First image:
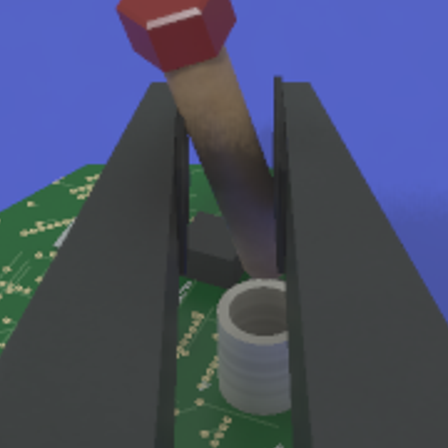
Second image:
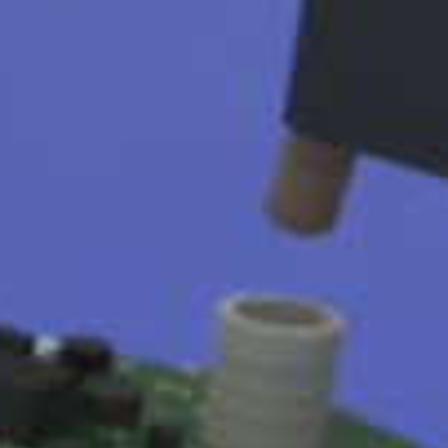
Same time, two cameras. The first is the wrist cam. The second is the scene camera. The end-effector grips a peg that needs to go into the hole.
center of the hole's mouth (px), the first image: (264, 310)
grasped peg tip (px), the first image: (270, 258)
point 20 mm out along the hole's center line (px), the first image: (265, 196)
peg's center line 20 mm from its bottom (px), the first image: (231, 155)
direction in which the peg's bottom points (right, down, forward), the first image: [0.23, 0.66, 0.72]
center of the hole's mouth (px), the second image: (281, 313)
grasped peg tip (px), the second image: (297, 218)
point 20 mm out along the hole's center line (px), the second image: (313, 114)
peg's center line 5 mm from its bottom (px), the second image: (311, 174)
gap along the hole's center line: 9.6 mm
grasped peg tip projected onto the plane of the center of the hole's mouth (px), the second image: (282, 311)
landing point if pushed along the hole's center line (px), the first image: (269, 311)
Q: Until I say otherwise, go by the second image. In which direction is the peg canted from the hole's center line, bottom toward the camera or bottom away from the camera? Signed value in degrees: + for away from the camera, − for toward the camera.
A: 15
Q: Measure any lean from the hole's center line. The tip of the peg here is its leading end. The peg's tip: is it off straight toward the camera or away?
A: Away, by 15°.
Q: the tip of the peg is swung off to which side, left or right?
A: left
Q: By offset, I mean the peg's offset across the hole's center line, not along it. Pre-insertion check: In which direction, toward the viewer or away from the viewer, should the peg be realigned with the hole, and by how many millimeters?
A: Toward the viewer, 0.8 mm
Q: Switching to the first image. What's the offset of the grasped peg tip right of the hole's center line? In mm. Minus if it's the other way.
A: 0.8
